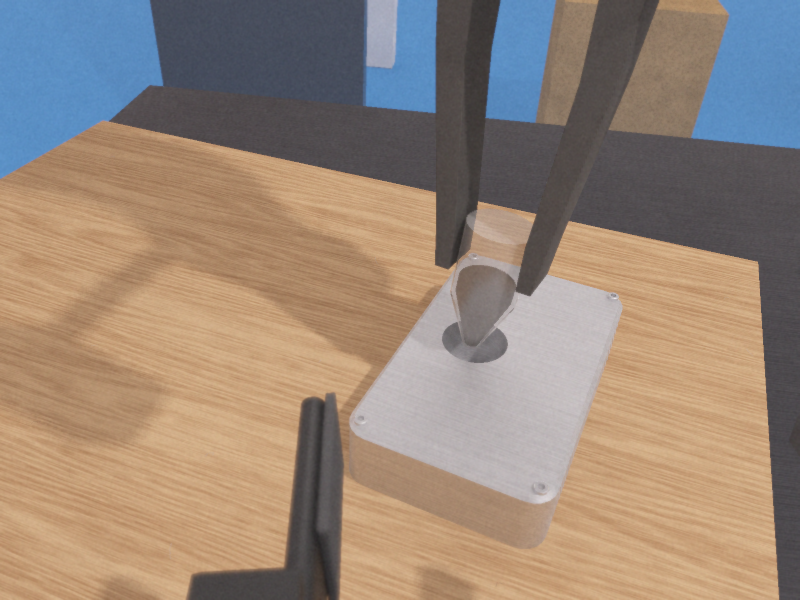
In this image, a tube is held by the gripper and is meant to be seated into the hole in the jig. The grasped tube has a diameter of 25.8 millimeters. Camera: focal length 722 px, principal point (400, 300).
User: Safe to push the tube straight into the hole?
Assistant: No. Tilt the tube's rear end 5 deg left and 4 deg closer to the camera, pivoting on its tip. Shift the tube 0.001 m right and 0.005 m farther from the camera. Then guide it straight in.
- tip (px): (470, 343)
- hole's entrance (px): (474, 340)
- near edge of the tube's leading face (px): (470, 348)
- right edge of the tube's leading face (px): (478, 345)
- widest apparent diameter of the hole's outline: 66 px
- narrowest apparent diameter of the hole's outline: 42 px
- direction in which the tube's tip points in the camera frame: [-0.15, 0.82, 0.56]
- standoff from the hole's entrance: 0.002 m
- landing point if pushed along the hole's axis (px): (470, 348)
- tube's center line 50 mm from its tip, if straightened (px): (485, 238)
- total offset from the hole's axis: 0.005 m
